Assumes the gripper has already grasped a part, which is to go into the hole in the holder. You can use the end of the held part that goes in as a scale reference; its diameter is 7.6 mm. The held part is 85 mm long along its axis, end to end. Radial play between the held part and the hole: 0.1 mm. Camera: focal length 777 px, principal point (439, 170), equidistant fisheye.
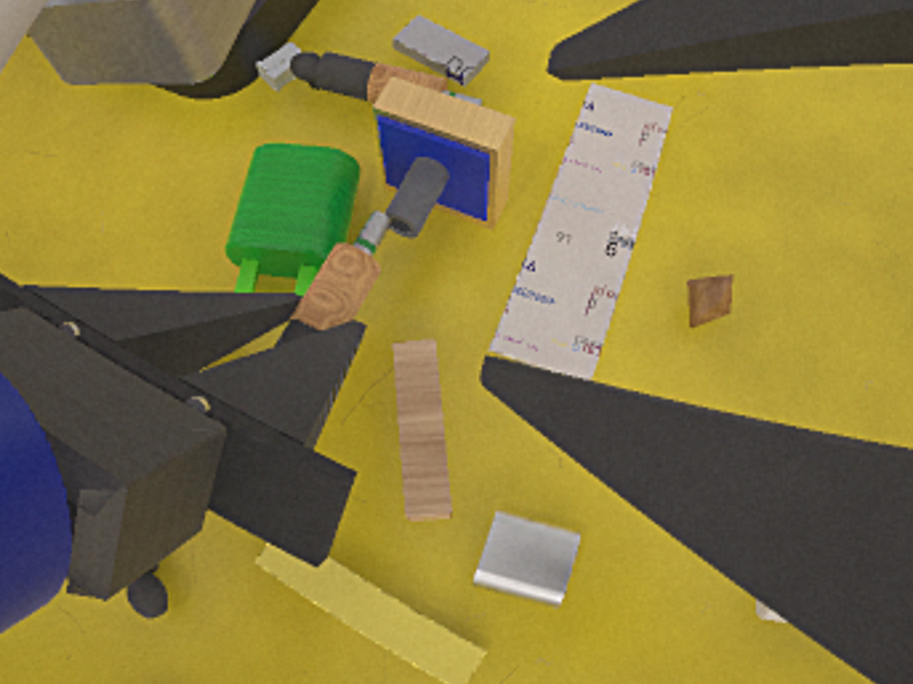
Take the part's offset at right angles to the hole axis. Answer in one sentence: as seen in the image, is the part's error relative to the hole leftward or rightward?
Its error is leftward.

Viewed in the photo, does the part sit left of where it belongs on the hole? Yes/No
Yes

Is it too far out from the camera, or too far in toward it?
Too far in toward the camera, 4.0 mm.
